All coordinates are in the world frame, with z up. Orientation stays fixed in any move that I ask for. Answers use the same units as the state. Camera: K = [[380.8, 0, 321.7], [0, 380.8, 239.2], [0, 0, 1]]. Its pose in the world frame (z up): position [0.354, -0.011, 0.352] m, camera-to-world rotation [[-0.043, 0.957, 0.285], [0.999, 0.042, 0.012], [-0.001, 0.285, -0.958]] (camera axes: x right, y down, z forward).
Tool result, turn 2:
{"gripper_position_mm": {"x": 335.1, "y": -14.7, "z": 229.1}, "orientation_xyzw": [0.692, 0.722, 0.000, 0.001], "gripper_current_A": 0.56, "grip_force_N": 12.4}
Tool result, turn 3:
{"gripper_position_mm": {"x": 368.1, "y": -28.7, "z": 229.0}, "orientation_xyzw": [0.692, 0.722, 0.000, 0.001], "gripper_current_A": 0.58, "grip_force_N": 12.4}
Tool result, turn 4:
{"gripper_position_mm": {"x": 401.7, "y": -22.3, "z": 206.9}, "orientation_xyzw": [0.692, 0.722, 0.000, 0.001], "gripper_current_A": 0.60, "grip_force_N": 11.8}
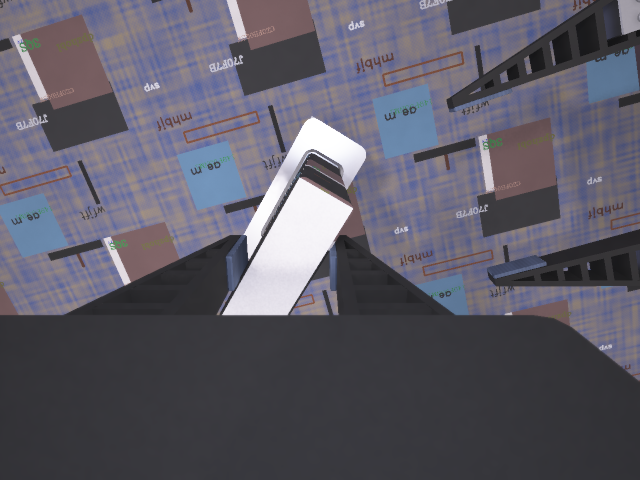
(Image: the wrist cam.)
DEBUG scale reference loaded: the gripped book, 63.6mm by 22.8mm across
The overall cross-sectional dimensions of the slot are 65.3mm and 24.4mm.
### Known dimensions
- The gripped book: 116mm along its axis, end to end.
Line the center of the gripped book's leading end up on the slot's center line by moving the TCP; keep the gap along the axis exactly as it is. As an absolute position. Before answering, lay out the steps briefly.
Now at {"x": 401.7, "y": -22.3, "z": 206.9}
Move by {"x": 0.6, "y": 0.2, "z": 0.0}
x: 401.7 + 0.6 = 402.3
y: -22.3 + 0.2 = -22.1
z: 206.9 + 0.0 = 206.9
Final answer: {"x": 402.3, "y": -22.1, "z": 206.9}

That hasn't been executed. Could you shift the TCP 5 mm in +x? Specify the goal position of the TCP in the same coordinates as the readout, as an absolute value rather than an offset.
{"x": 406.7, "y": -22.3, "z": 206.9}

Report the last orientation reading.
[0.692, 0.722, 0.000, 0.001]
